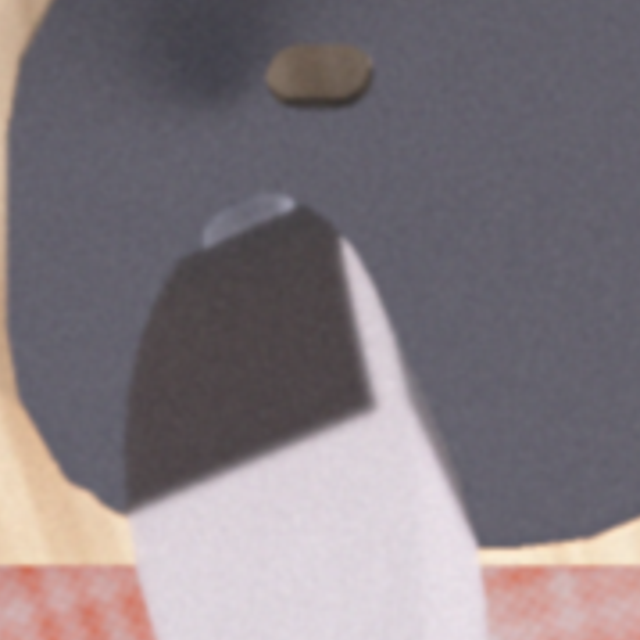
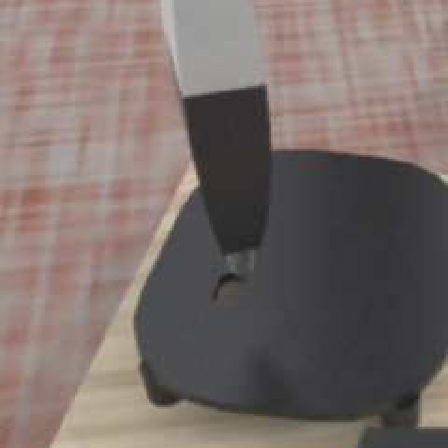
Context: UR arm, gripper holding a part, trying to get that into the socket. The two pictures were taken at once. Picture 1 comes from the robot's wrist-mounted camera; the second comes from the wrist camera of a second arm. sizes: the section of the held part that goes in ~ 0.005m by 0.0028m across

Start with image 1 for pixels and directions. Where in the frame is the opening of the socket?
(320,76)
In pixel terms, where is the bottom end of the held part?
(247,206)
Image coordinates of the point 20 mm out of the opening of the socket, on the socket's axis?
(367,224)
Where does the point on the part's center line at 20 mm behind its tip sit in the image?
(279,394)
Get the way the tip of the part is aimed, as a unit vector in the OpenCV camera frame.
[0.01, -0.57, 0.82]
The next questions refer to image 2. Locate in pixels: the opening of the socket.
(229,288)
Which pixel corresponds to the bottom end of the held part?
(242,272)
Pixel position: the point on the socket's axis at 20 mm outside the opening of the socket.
(206,170)
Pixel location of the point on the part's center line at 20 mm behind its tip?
(225,143)
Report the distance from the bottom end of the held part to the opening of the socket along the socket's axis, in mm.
8.4
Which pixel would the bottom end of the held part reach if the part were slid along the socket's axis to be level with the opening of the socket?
(250,318)
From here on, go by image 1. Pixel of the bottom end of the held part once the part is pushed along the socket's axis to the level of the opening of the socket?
(234,146)
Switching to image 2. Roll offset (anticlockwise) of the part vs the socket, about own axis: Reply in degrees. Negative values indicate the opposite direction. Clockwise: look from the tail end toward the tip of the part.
27
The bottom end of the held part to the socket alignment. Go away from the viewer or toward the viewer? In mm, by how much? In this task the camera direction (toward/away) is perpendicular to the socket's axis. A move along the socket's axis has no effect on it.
5.6 mm away
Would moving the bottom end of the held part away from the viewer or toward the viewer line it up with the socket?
away
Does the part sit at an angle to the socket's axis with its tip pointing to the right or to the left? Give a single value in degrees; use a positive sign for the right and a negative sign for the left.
-1
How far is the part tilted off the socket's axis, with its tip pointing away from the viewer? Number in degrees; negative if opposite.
1
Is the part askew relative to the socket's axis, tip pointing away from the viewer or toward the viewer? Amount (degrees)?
1° away
